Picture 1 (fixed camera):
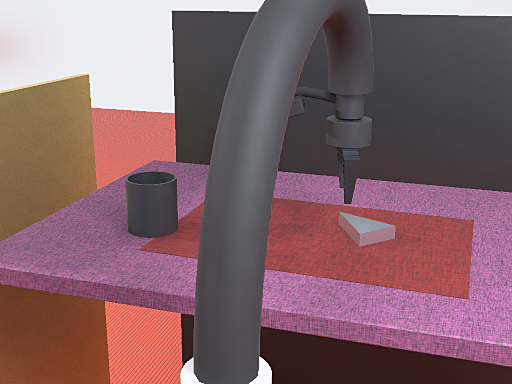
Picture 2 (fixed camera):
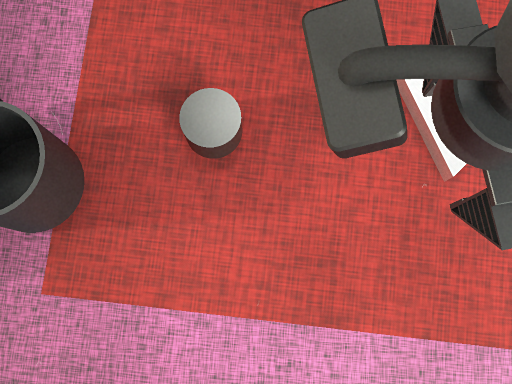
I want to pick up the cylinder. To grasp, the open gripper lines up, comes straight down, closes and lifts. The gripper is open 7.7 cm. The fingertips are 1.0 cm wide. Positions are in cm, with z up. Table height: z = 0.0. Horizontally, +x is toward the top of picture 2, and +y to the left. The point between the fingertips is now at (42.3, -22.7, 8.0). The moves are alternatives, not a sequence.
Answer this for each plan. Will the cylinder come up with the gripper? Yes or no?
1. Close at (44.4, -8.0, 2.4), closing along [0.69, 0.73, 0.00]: No
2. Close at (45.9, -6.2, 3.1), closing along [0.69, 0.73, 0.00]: Yes
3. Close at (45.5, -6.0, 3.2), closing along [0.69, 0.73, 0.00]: Yes
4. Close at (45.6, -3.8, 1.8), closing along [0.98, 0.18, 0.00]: No
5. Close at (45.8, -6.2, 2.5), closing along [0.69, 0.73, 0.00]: Yes
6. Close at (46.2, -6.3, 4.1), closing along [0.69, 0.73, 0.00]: No
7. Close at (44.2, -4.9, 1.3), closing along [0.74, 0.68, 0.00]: No
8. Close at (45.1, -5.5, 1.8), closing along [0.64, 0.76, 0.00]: Yes
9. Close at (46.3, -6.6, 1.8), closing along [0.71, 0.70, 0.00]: Yes
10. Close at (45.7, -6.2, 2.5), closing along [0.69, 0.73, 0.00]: Yes
